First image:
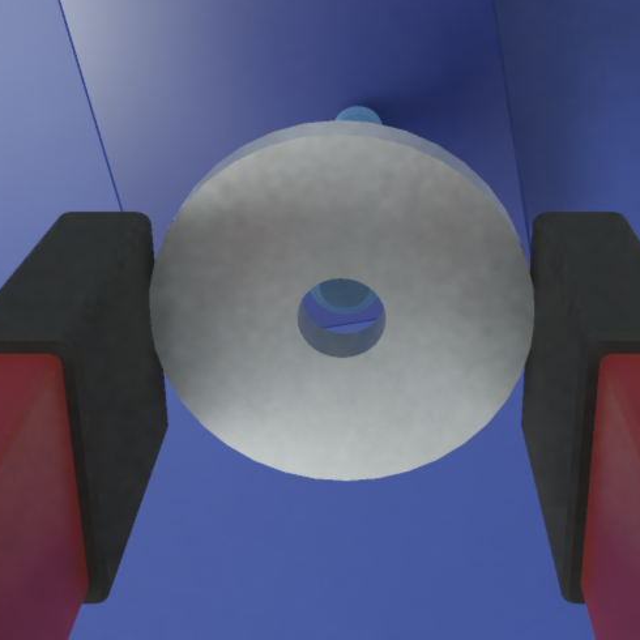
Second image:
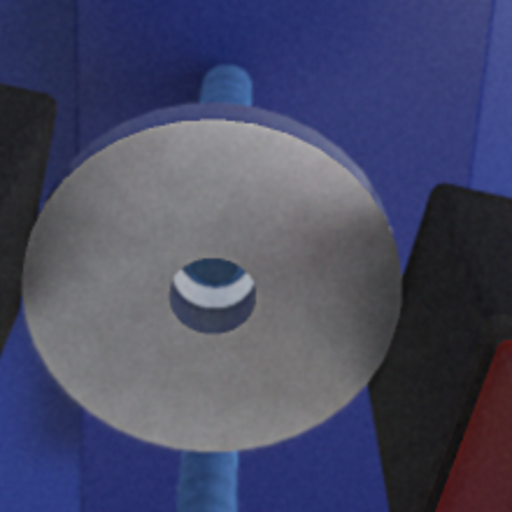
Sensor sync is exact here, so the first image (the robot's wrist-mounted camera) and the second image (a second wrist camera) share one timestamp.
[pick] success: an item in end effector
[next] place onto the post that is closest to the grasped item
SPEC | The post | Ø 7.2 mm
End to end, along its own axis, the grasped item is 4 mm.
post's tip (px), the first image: [344, 286]
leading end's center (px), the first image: [343, 295]
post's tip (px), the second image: [214, 262]
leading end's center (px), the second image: [214, 271]
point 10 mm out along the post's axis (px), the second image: [210, 319]
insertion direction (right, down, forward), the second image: [0.00, -0.33, 0.94]
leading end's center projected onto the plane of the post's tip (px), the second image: [214, 261]
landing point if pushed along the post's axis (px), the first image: [344, 286]
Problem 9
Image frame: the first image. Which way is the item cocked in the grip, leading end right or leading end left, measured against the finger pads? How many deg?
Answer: 1° right
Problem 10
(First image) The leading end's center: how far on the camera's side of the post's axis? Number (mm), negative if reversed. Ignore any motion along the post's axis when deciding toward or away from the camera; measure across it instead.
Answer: -0.1
